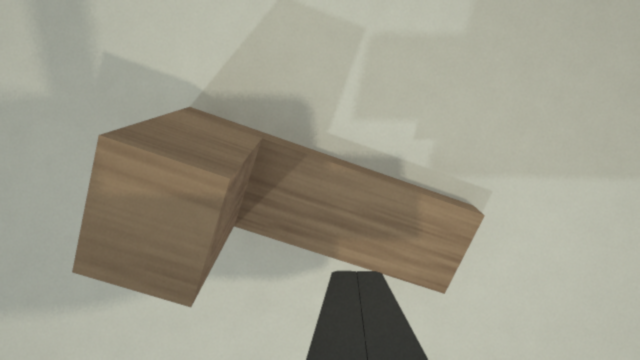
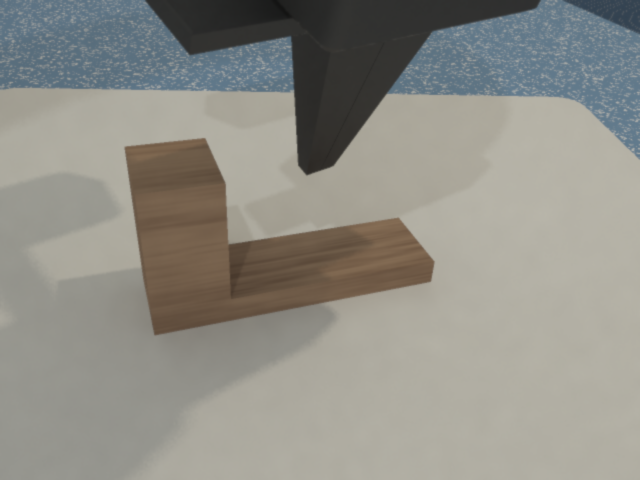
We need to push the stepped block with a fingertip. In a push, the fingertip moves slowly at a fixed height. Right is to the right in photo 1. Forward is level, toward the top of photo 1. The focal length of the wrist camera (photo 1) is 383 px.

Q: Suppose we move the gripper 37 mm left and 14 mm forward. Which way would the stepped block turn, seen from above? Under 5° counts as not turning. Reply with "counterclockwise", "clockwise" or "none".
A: none

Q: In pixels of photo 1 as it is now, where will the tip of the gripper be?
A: (200, 223)

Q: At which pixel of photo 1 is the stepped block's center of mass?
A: (256, 198)

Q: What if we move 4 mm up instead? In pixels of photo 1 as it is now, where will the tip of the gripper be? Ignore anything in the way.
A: (357, 284)

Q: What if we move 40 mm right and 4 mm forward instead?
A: (520, 260)

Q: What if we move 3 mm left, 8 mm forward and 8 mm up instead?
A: (348, 261)

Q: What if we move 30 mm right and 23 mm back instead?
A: (467, 354)

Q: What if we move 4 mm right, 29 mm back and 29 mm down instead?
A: (357, 306)

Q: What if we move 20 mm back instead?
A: (353, 344)
